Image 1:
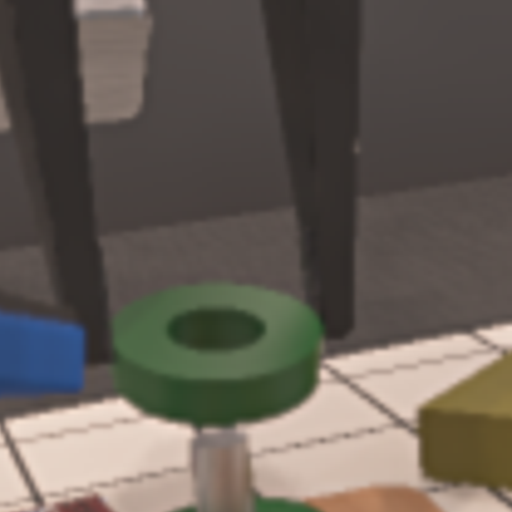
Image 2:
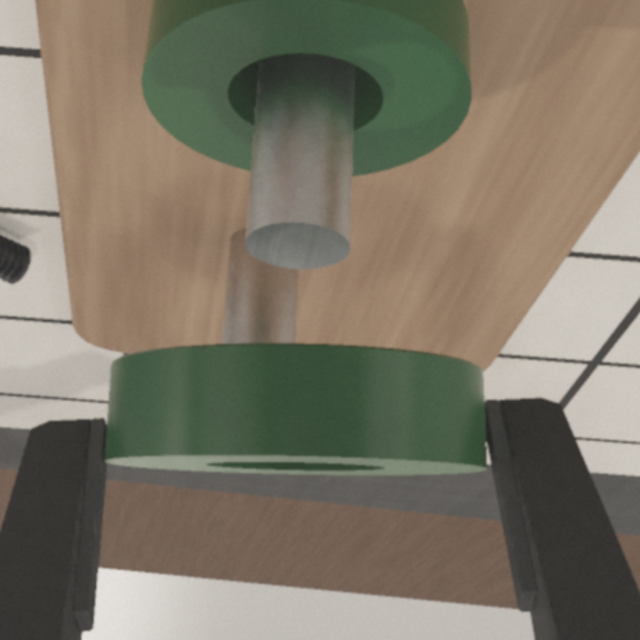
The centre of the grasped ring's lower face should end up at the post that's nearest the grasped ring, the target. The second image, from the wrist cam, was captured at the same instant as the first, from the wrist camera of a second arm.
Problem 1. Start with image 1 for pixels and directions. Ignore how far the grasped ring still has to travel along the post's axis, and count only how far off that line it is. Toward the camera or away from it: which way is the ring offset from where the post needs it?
Toward

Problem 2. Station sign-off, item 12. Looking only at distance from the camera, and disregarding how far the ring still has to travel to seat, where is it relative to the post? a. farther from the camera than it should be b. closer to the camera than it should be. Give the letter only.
b

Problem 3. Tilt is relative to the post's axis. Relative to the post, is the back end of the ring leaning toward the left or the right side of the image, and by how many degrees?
Toward the right side, 5.8 degrees

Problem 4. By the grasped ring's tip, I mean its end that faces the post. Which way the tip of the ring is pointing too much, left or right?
It points too much to the left.

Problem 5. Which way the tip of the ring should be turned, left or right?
It should be turned to the right.

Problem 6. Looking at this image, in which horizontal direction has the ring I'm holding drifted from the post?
To the right.

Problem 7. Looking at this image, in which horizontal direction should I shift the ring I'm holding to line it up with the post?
To the left.

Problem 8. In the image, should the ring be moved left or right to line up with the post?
Left

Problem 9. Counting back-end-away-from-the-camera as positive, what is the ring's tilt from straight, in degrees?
-12.5 degrees

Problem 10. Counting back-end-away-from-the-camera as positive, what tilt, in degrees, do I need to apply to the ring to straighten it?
12.5 degrees
